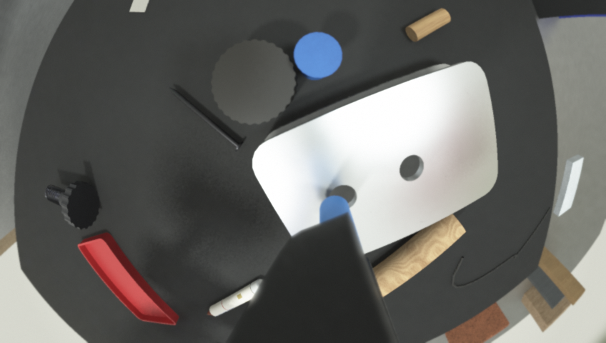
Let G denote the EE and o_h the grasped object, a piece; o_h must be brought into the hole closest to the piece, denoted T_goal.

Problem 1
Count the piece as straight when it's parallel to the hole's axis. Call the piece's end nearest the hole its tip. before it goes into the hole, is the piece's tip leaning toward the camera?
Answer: no
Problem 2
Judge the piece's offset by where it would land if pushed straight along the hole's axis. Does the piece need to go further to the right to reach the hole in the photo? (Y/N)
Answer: Y
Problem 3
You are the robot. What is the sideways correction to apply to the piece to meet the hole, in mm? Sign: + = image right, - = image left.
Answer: +6 mm
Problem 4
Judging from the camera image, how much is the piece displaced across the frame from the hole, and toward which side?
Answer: 6 mm toward the left
